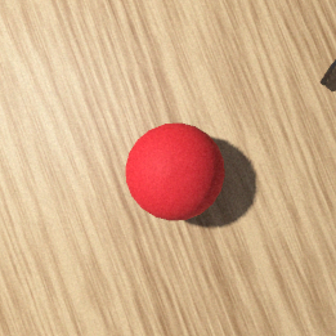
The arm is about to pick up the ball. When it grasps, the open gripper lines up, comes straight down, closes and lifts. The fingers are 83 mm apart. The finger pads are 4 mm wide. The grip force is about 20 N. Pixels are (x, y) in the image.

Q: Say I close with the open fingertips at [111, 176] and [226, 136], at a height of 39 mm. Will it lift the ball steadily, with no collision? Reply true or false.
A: true
